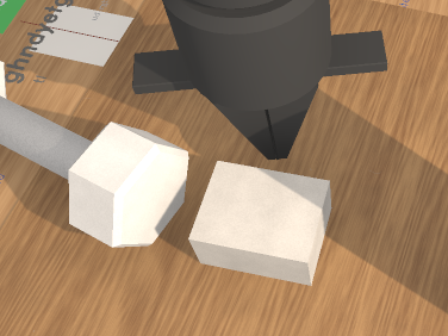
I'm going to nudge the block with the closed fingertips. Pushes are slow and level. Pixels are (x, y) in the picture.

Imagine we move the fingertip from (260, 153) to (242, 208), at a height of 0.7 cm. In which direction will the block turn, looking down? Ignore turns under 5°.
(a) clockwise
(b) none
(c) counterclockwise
c

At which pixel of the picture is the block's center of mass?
(264, 222)

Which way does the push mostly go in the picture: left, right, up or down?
down
